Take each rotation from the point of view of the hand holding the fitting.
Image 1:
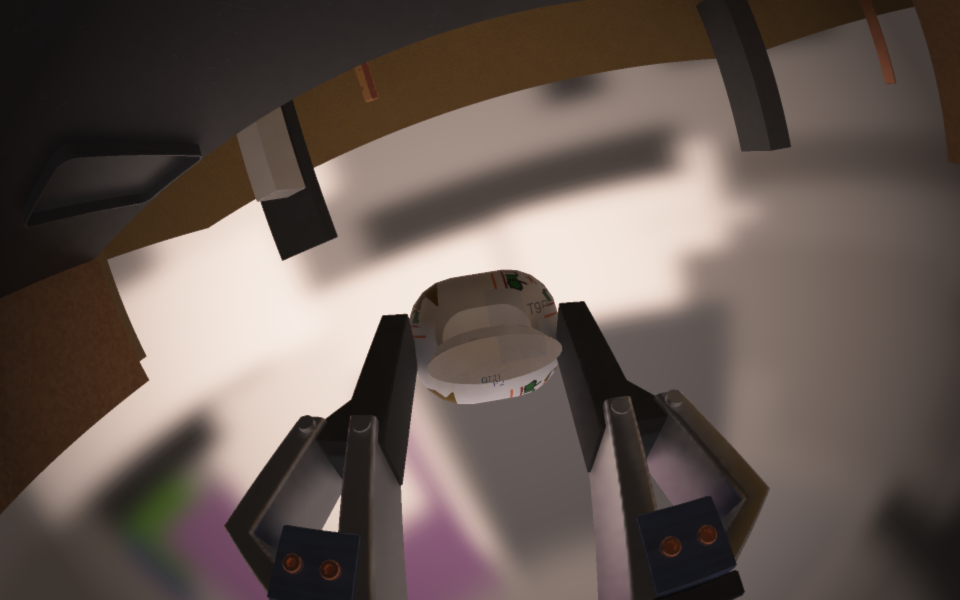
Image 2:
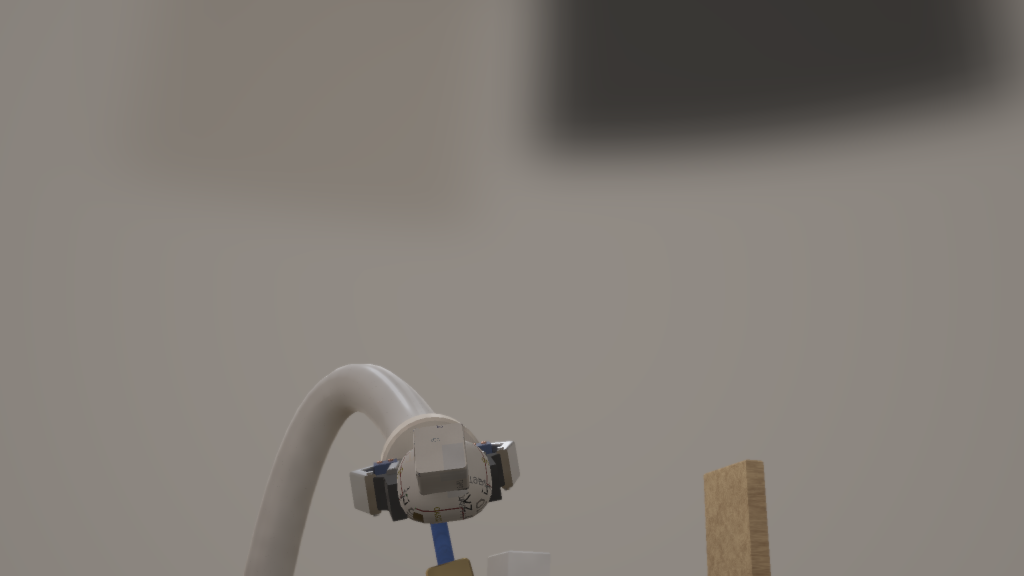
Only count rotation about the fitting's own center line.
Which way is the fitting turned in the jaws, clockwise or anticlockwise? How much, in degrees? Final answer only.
5° anticlockwise
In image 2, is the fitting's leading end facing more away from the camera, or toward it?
Toward
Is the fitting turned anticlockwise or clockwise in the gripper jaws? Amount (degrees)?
5° anticlockwise
